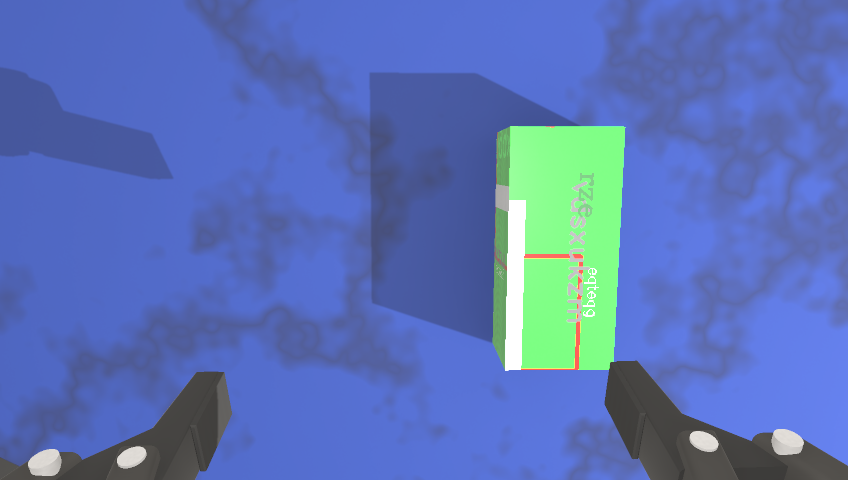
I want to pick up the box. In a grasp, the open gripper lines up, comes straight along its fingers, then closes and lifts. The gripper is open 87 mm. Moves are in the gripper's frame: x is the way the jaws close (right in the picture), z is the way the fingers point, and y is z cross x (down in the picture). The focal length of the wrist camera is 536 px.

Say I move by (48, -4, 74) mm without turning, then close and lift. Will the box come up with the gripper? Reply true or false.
true
